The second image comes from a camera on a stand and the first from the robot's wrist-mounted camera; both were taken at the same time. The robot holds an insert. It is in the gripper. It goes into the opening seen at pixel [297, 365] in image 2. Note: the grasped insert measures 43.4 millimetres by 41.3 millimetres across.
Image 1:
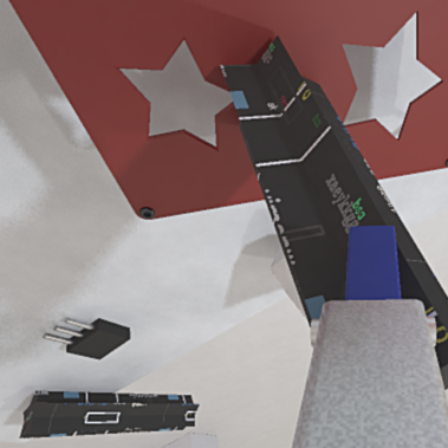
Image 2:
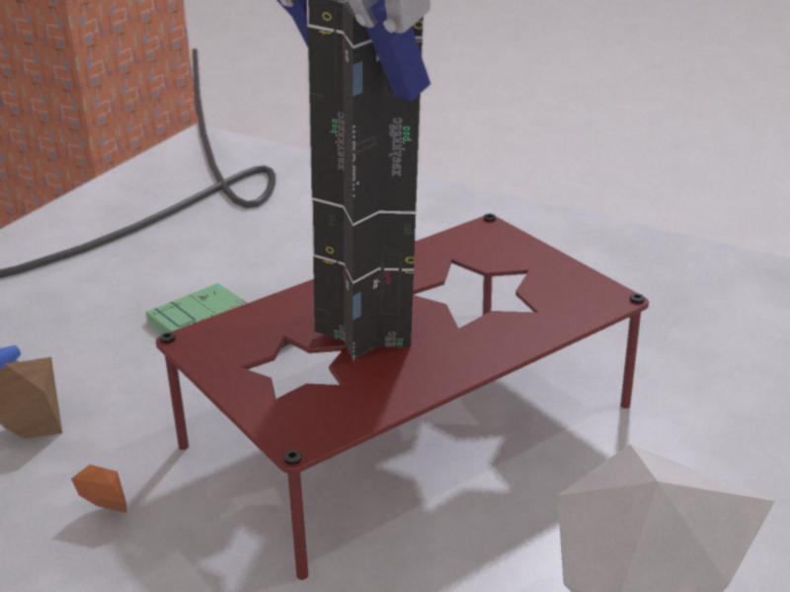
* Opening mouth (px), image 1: x=184, y=102
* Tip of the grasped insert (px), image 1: x=271, y=91
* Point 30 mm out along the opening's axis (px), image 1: x=192, y=138
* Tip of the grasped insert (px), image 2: x=366, y=330
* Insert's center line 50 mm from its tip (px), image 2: x=367, y=233
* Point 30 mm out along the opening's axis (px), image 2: x=293, y=305
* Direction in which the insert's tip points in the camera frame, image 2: [-0.02, 0.83, 0.56]
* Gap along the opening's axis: 1.6 mm
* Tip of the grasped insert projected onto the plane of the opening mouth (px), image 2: x=366, y=333
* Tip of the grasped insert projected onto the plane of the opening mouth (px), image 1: x=270, y=90

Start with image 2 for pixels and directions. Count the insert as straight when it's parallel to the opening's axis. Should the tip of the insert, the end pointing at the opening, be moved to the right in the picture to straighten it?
Yes

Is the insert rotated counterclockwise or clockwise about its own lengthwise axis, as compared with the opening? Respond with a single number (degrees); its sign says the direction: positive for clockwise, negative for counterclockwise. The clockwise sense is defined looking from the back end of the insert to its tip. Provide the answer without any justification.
-4

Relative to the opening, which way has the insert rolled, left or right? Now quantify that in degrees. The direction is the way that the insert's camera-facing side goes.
Right, 4°

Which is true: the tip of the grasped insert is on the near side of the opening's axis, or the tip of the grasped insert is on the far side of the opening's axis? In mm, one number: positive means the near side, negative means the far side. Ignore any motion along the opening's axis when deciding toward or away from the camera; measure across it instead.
-21.8

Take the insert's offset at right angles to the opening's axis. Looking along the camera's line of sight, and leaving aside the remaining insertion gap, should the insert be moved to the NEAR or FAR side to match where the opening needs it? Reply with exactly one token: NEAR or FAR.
NEAR

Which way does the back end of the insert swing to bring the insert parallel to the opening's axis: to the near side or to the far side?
Far side

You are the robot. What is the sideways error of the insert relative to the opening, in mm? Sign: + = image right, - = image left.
+30.4 mm

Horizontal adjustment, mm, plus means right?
-30.4 mm
